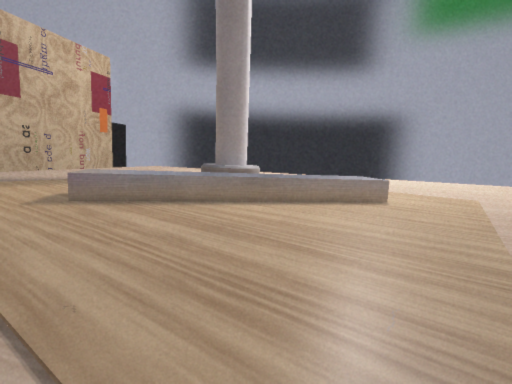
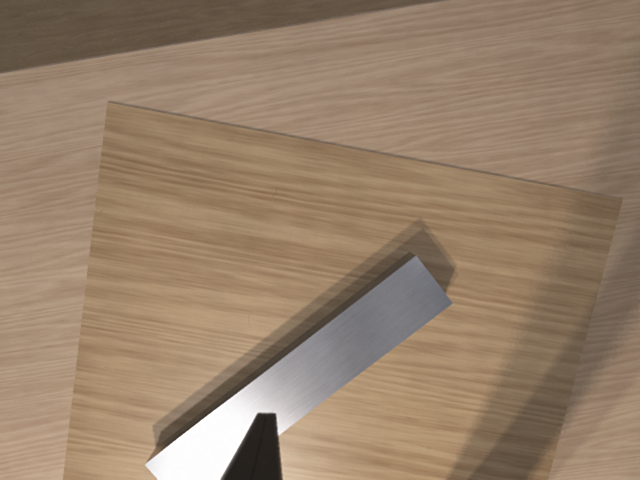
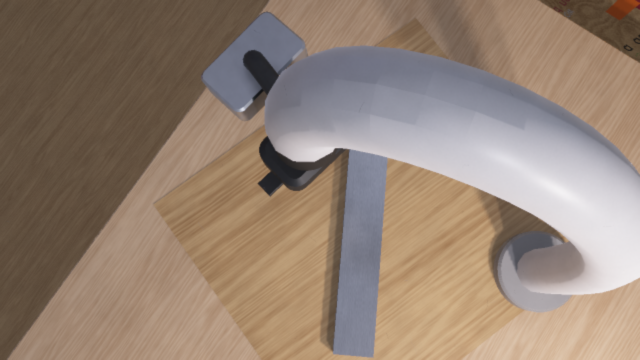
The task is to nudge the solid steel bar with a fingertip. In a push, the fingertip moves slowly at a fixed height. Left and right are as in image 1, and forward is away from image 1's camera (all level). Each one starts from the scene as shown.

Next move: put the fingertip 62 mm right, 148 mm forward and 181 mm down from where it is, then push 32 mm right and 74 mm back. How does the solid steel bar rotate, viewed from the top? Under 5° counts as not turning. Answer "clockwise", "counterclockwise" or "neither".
clockwise

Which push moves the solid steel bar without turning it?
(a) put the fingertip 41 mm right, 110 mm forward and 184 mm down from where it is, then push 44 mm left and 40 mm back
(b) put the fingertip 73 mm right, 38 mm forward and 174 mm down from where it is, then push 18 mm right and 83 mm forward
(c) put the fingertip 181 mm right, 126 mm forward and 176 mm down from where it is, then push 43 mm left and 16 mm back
(c)

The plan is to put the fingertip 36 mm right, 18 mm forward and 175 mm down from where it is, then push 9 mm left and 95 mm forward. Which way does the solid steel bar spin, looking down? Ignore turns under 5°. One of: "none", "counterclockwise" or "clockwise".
clockwise

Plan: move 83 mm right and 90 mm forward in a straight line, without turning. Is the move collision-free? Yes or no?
Yes

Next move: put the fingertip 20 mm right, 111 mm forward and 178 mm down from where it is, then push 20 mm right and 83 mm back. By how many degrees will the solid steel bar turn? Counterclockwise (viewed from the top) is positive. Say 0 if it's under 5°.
23

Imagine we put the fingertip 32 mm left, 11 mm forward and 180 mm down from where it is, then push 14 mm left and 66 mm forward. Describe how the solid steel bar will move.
It slides, and turns clockwise by about 20° (seen from above).

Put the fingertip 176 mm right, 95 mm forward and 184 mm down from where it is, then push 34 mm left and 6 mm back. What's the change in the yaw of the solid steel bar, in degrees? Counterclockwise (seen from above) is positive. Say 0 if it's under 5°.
0

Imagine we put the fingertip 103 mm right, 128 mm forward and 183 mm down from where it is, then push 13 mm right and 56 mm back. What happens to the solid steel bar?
It slides, and turns clockwise by about 15° (seen from above).

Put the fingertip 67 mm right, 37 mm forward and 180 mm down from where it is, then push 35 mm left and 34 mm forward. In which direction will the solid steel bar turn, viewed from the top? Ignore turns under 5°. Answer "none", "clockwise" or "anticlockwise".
none

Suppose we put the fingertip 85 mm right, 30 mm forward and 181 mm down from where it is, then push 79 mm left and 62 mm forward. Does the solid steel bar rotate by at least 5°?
No
